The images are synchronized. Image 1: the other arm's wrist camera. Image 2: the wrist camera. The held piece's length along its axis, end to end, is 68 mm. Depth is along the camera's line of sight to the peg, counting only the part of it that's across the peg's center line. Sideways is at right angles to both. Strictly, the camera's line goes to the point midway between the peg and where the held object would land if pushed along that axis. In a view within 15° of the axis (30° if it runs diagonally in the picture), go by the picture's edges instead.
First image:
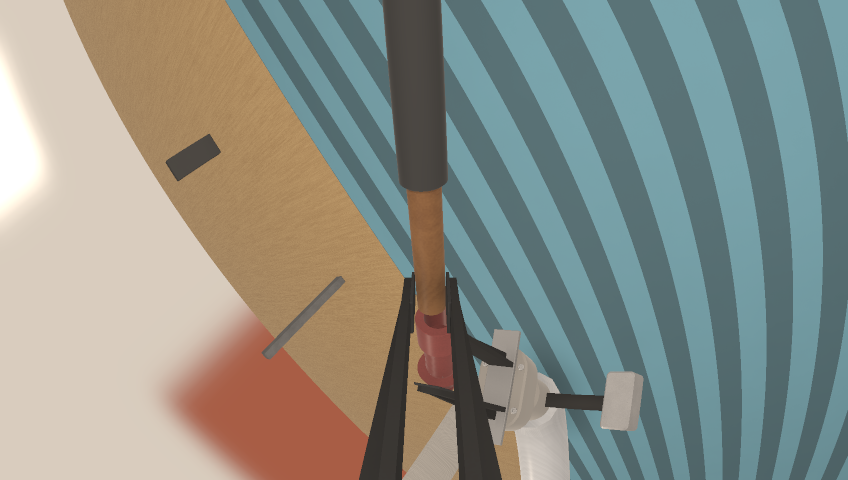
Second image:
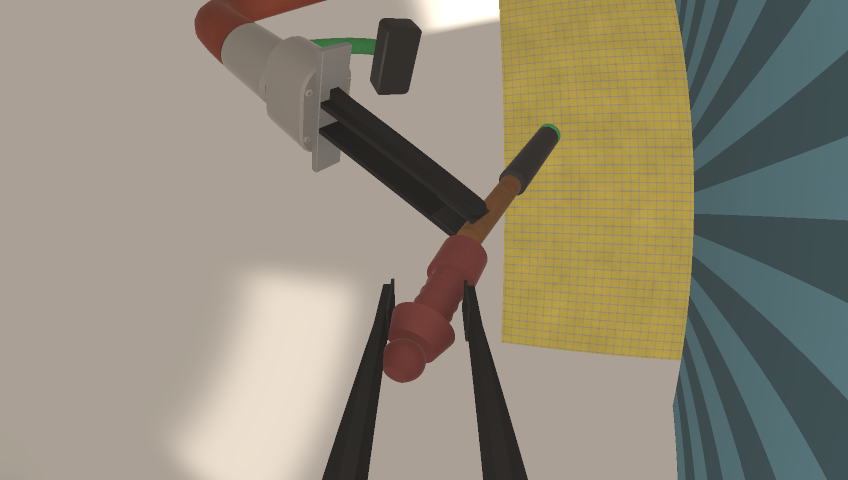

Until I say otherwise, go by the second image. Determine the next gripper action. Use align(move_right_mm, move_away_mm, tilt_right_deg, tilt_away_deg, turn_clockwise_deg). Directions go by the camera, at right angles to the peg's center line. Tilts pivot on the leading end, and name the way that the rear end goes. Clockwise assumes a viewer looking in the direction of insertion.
align(-2.8, 2.8, -6, 1, 0)
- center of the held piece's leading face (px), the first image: (438, 317)
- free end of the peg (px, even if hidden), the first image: (432, 307)
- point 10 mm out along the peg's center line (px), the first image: (433, 323)
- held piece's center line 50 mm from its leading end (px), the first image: (441, 371)
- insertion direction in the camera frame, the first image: [-0.05, -0.81, -0.58]
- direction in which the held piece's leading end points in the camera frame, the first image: [-0.05, -0.75, -0.66]
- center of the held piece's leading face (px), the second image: (465, 253)
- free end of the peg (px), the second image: (466, 241)
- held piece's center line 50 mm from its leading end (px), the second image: (417, 337)
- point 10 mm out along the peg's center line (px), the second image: (456, 254)
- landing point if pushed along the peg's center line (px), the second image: (473, 242)
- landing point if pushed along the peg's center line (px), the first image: (437, 302)

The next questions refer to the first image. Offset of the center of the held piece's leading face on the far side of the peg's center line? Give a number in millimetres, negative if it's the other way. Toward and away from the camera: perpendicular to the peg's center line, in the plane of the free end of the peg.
3

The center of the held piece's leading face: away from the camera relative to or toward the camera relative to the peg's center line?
away

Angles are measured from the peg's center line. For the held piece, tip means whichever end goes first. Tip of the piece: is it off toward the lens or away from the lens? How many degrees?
Toward the lens, 5.7°

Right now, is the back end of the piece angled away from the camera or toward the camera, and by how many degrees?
Away from the camera, 5.7 degrees
